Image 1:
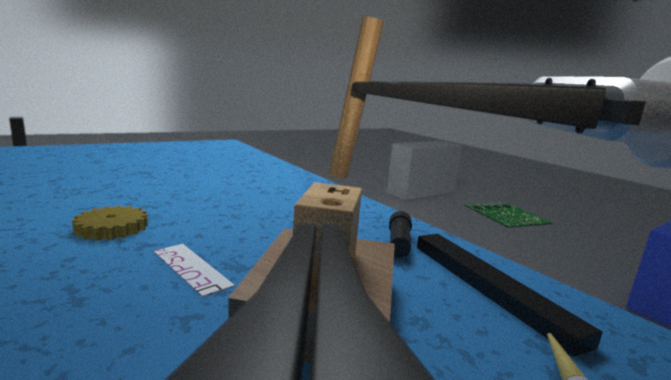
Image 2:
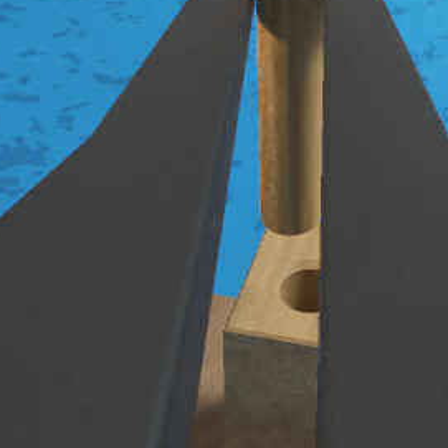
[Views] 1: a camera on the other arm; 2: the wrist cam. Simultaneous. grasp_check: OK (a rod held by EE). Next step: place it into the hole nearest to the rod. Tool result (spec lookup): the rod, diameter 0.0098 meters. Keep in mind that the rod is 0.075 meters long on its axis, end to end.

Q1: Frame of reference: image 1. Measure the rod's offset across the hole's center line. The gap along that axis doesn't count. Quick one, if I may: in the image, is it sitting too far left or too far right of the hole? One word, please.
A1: right

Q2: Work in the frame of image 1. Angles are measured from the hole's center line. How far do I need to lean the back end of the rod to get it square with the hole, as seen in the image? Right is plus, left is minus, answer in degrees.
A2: -8°

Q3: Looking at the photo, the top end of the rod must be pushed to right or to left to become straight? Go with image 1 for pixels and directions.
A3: left

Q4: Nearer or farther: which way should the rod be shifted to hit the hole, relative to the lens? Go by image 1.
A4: Farther

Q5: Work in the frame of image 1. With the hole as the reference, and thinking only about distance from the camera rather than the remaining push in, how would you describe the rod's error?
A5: Closer to the camera than the target

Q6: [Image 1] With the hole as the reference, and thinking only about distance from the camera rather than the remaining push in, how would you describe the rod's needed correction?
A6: Further from the camera
